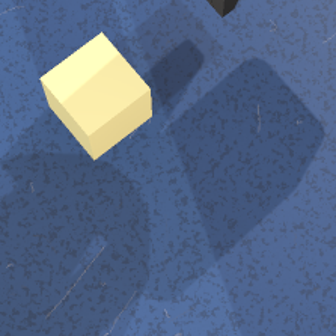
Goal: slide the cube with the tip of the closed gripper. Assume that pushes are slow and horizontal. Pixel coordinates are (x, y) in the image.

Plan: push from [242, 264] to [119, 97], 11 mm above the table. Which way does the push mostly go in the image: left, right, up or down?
up

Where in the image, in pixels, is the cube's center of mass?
[97, 97]

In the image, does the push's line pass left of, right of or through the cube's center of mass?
Right of it

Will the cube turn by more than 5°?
Yes
